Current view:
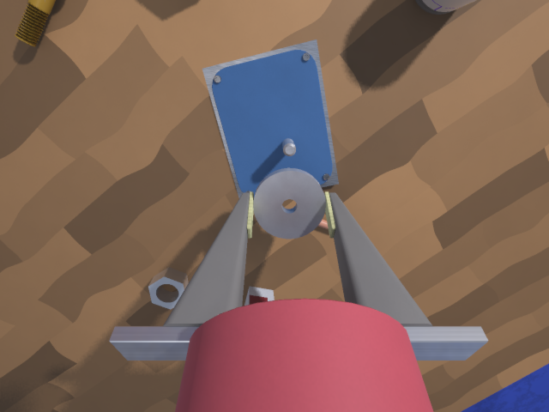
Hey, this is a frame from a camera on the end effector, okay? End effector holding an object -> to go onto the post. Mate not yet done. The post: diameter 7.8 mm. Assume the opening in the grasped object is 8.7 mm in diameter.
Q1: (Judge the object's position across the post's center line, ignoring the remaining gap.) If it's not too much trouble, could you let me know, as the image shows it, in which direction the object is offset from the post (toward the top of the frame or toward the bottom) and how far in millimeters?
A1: Toward the bottom of the frame, 29 mm
